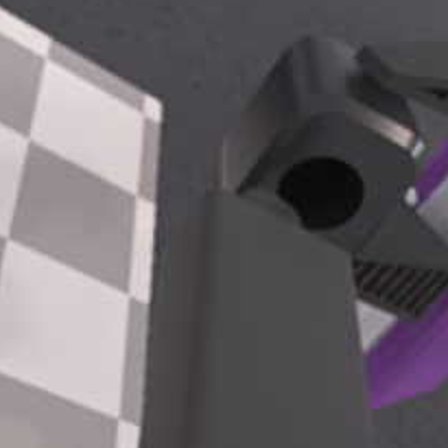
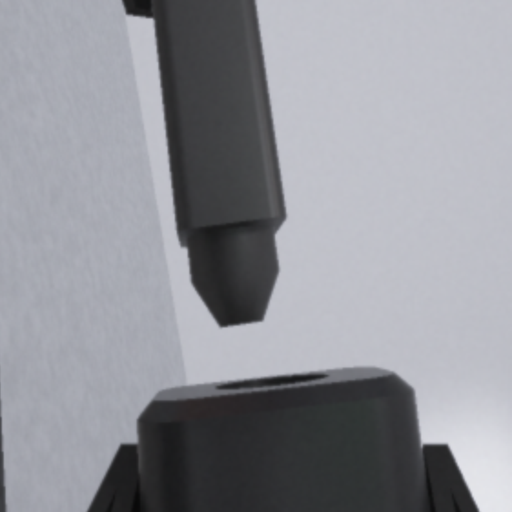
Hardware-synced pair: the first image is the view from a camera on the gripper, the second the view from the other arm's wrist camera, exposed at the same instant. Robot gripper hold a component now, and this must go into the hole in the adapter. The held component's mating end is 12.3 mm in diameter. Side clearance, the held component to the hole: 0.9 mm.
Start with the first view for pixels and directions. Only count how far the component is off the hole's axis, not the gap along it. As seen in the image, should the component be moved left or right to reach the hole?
Right
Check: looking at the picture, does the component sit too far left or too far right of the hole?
Too far left
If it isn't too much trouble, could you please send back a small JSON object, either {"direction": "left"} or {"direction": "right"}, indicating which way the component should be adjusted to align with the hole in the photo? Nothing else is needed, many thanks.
{"direction": "right"}
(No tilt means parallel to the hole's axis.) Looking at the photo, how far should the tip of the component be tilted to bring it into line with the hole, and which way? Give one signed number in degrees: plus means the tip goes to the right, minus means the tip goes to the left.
-2°
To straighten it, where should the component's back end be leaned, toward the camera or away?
It should be leaned toward the camera.
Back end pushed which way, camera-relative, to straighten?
Toward the camera.
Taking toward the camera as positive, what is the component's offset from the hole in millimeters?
4.2 mm
